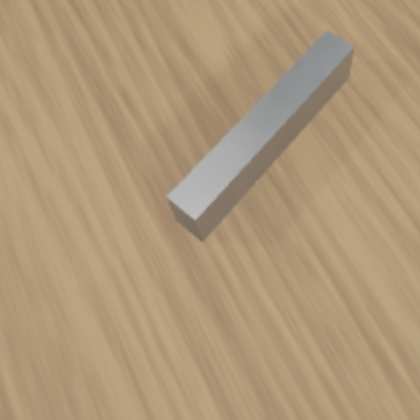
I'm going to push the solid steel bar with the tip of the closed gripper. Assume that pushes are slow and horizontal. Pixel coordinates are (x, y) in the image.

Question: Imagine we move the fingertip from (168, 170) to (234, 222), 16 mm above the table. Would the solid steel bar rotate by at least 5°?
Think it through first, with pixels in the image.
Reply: In the image, it goes mostly right.
The center of mass is at (268, 130).
The push's line passes below the center of mass.
Pushing right, below the center of mass, turns it counterclockwise.
Answer: Yes
